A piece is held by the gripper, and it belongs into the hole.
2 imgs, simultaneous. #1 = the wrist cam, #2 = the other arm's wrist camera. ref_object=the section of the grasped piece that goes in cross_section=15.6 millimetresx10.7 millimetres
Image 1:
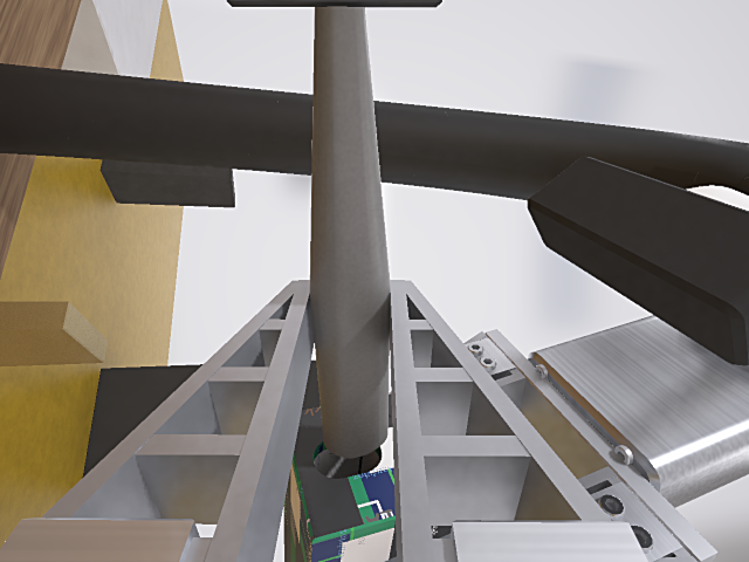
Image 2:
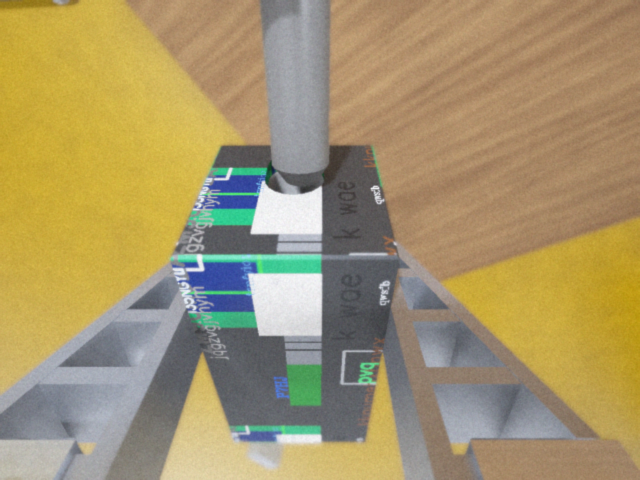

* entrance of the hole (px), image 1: [347, 454]
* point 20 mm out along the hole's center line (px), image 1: [353, 391]
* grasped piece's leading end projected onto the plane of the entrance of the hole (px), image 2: [302, 178]
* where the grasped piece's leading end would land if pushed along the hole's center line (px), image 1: [356, 447]

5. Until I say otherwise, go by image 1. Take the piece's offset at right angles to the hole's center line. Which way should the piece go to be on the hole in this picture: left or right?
left

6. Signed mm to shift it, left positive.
1.8 mm

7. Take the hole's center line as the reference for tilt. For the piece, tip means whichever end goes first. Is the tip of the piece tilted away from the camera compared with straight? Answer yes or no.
yes

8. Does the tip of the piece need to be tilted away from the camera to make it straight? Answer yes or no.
no

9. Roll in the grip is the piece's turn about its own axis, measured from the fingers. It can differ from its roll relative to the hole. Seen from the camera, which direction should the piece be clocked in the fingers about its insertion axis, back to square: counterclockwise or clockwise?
clockwise

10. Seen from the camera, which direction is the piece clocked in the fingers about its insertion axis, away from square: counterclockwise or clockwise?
counterclockwise
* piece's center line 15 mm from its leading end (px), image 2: [299, 97]
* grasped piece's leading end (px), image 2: [302, 176]
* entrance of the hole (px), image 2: [295, 172]
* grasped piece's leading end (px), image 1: [356, 445]

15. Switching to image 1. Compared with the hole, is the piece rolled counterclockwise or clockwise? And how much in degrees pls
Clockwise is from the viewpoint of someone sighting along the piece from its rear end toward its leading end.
1° clockwise
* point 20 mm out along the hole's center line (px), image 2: [290, 68]

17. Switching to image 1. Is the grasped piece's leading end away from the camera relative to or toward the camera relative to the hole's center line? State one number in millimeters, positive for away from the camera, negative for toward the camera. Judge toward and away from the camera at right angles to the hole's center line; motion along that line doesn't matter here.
2.3

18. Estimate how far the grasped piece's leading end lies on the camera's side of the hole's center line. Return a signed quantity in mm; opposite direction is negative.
-2.3
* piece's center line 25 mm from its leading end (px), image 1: [353, 367]

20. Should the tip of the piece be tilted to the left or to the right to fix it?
The tip should be tilted to the left.

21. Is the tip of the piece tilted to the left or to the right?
The tip is tilted to the right.
